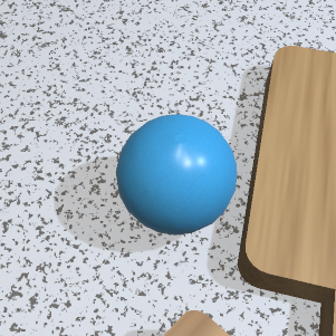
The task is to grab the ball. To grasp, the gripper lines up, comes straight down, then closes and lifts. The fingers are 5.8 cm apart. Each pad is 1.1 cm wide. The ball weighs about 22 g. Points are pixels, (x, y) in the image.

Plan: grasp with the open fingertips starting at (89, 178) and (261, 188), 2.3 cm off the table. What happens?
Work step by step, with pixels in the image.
Way in: clear.
The fingers overlap it by 1.8 cm from their tips.
Width at the pads: 4.0 cm
Once gripped, the pads press on it about 10° from head-on.
Weight: about 22 g
Center of mass: (175, 174), 0.5 cm horizontally from the middle of where it's gripped
The pads can hold that.
Answer: It's held firmly, and lifts cleanly.
